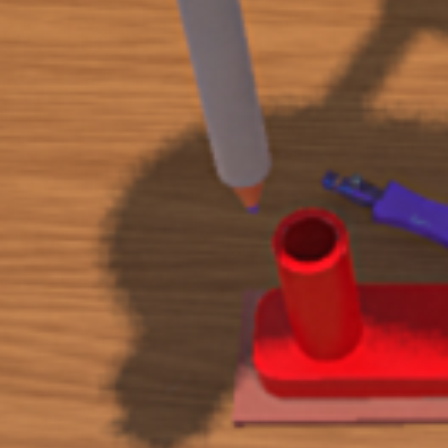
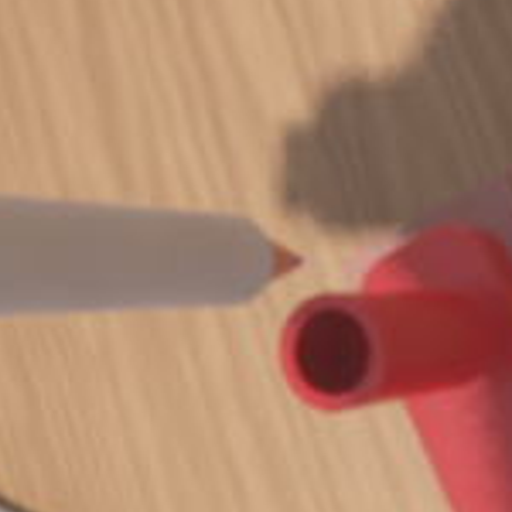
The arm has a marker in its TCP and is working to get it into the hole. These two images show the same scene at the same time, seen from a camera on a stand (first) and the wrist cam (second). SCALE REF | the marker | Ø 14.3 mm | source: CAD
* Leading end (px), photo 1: (253, 212)
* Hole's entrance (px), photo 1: (309, 239)
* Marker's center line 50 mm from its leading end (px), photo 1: (230, 101)
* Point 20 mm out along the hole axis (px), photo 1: (302, 199)
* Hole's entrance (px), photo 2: (330, 352)
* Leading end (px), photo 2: (300, 261)
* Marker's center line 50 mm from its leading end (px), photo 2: (123, 258)
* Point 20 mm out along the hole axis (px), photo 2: (271, 358)
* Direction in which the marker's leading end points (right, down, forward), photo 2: [0.33, -0.03, 0.95]
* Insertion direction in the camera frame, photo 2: [0.34, -0.02, 0.94]
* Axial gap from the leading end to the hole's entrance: 6 mm
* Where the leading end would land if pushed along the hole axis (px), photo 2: (318, 262)
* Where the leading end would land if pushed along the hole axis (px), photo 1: (257, 224)

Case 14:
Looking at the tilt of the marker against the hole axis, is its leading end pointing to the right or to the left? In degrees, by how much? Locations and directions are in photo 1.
Left, 1.0°

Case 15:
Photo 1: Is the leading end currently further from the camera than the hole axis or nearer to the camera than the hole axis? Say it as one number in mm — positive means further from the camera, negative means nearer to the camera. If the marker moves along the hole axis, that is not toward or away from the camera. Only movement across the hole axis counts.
9

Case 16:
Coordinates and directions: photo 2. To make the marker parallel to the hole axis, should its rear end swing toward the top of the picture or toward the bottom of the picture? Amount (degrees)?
Up, 0.4°
